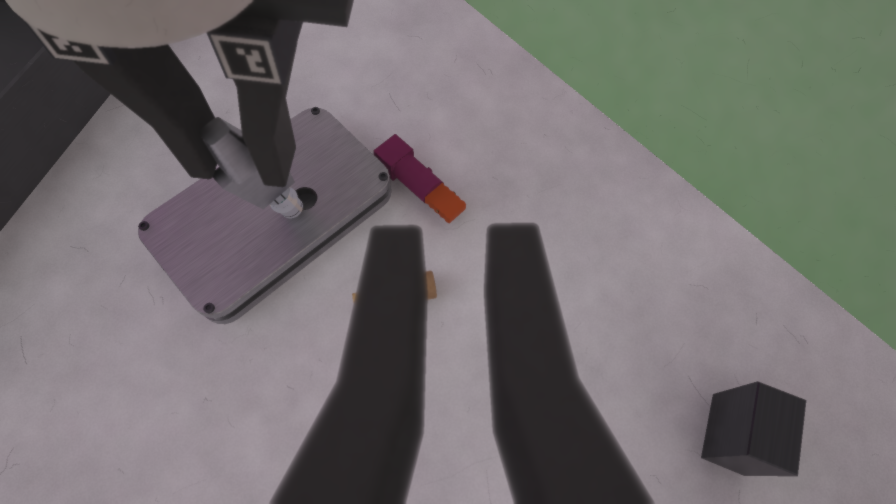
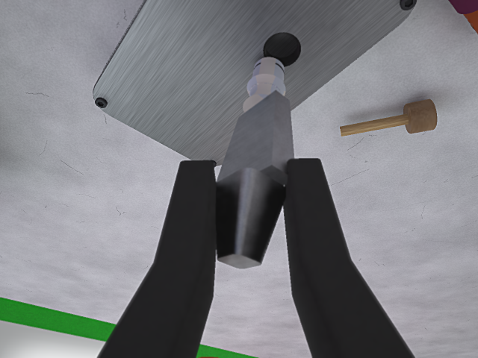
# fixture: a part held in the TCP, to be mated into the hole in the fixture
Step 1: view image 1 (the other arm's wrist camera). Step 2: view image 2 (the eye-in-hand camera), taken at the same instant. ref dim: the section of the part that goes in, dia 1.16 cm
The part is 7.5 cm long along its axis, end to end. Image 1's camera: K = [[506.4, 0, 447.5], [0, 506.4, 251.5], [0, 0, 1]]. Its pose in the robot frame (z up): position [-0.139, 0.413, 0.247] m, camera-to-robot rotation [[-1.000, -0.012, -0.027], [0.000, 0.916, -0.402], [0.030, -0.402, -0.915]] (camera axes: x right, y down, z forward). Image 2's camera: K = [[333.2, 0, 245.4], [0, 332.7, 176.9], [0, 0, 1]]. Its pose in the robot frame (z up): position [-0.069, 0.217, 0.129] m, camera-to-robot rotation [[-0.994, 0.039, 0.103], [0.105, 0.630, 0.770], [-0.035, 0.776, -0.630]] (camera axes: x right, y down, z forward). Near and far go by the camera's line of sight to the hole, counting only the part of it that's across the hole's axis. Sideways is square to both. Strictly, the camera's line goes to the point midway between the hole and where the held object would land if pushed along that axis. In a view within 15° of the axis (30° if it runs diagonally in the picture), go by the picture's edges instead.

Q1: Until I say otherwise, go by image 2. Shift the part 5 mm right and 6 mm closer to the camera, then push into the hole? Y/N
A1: No. Swing the part's rear end 6.9 deg right and 6.3 deg closer to the camera, pivoting on its tip. Then make that move, and slide it straight in.
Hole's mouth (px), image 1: x=303, y=198
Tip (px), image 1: x=292, y=208
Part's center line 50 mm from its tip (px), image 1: x=245, y=162
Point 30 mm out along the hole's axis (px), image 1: x=289, y=166
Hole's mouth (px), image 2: x=282, y=50
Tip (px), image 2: x=269, y=69
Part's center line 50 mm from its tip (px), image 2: x=251, y=181
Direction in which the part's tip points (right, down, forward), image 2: [0.14, -0.84, 0.53]
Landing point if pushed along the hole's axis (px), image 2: x=269, y=67
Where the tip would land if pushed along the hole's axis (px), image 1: x=292, y=209
